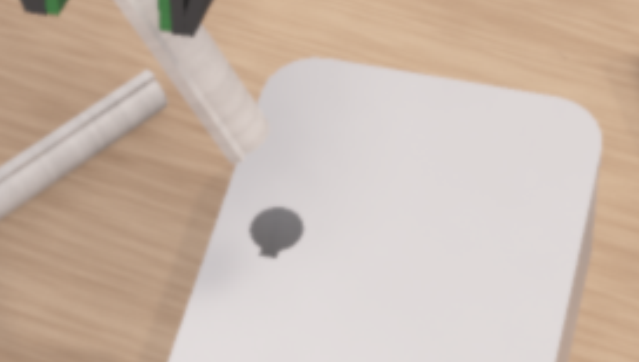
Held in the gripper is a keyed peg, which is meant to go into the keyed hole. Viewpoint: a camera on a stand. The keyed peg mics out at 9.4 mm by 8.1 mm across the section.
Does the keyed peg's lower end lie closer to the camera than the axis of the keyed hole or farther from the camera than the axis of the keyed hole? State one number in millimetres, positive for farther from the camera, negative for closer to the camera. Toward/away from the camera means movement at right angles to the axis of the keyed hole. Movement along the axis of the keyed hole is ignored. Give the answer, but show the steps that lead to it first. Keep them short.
Tip at (246, 136), keyed hole at (276, 229)
Gap along the axis ≈ 34.9 mm
Pushed straight in, it lands at (266, 263)
Its miss has a component of 32.6 px closer to the camera
Scale that way ≈ 4.88 px/mm
Offset = 32.6 / 4.88 = 6.7 mm
Final answer: -6.7

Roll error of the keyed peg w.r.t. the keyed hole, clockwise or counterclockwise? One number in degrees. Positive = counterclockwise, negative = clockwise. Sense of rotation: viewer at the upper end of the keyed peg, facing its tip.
1

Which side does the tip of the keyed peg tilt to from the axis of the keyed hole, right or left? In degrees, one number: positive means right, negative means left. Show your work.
Tip at (246, 136)
20 mm back along its center line: (186, 49)
If it were straight, that would be at (232, 51)
The difference has a component of 46.2 px left
At about 7.0 px/mm, that's 46.2 / 7.0 = 6.6 mm
Its upper end leans asin(6.6 / 20) = 19° that way, so its tip points right
Final answer: 19

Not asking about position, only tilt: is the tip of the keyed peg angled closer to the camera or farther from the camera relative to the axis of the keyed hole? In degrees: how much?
8° closer

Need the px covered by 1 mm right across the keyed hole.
5.9

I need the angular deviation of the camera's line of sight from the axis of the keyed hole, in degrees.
35

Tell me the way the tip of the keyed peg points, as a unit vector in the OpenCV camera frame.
[0.32, 0.57, 0.76]

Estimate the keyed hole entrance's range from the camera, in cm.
33.1 cm

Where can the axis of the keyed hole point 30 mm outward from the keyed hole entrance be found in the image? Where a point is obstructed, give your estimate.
(260, 119)
